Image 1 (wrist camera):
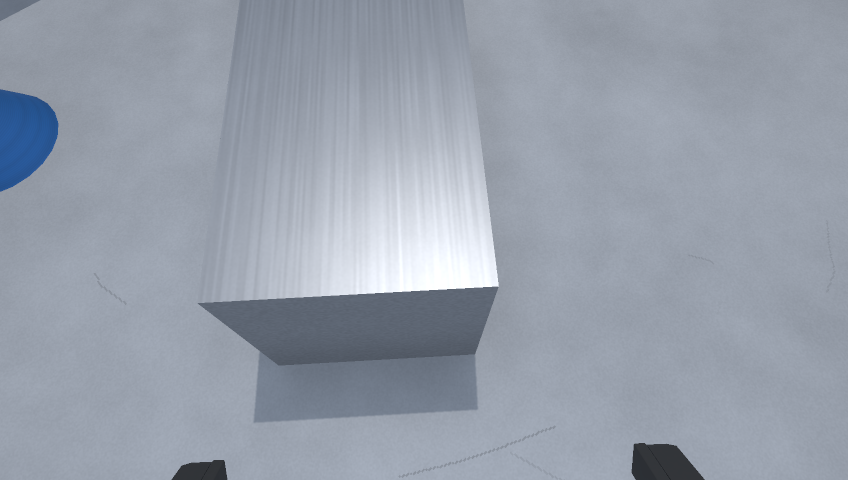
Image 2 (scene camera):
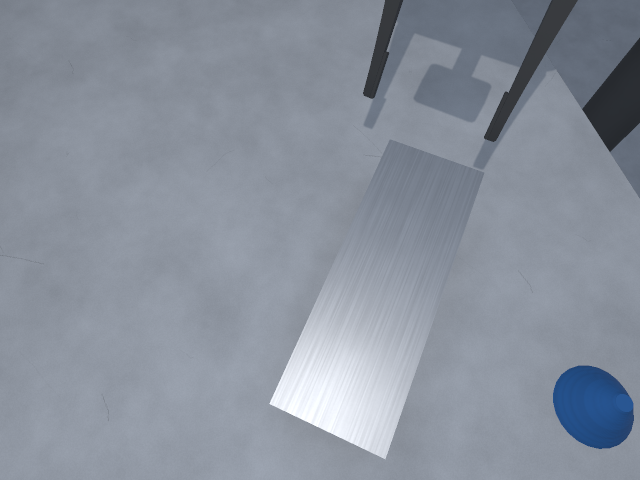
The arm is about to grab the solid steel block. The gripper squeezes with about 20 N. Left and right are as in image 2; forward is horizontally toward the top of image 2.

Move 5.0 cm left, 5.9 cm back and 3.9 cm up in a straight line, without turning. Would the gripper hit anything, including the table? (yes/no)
no
